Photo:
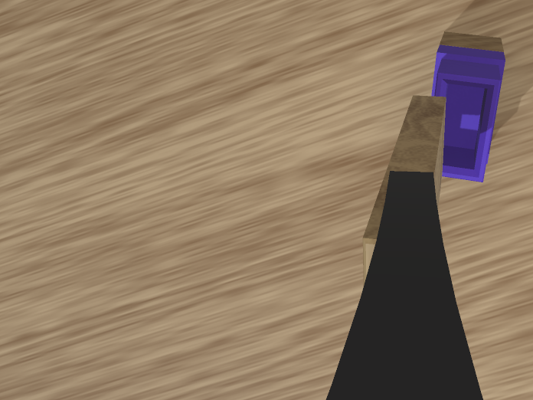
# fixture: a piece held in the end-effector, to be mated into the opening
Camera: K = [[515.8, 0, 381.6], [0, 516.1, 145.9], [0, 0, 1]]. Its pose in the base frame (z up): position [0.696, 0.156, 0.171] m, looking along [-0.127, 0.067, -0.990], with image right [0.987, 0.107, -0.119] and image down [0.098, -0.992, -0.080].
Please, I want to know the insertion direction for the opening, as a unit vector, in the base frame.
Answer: [0.02, 0.44, -0.90]
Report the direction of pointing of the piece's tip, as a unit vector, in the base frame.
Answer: [0.00, 0.46, -0.89]
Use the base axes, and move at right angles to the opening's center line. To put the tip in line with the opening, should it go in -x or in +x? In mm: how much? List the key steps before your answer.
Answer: Move right ≈ 9.9 mm, along [1.00, -0.08, -0.02]
Move away from the camera ≈ -0.7 mm, along [-0.08, -0.89, -0.44]
x: 9.9 × 1.0 + -0.7 × -0.08 = 10.0 mm
So: +x, 10.0 mm
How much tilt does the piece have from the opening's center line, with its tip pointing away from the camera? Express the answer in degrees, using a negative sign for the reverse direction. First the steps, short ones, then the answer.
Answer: Tip at [428, 134]
20 mm back along its center line: [422, 161]
If it were straight, that would be at [421, 159]
The difference has a component of 1.4 px away from the camera
At about 3.31 px/mm, that's 1.4 / 3.31 = 0.4 mm
Its rear end leans asin(0.4 / 20) = 1° that way, so its tip points towards the camera
So: -1
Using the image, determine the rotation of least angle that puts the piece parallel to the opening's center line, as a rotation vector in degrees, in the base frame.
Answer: [-1, -1, 0]
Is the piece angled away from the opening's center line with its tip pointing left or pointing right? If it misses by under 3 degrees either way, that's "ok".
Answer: ok
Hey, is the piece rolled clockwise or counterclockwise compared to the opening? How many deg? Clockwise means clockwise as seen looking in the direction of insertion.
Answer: Counterclockwise, 5 degrees
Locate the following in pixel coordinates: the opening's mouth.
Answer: [460, 129]
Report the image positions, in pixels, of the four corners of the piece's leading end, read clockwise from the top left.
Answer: [415, 96], [444, 98], [440, 170], [413, 168]
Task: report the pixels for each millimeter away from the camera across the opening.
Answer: 2.9
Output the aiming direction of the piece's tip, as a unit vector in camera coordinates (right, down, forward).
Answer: [0.16, -0.39, 0.91]
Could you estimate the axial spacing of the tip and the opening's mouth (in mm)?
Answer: 7.8 mm
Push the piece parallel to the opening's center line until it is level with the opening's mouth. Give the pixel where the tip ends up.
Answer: [430, 126]
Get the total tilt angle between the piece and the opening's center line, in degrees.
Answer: 2 degrees
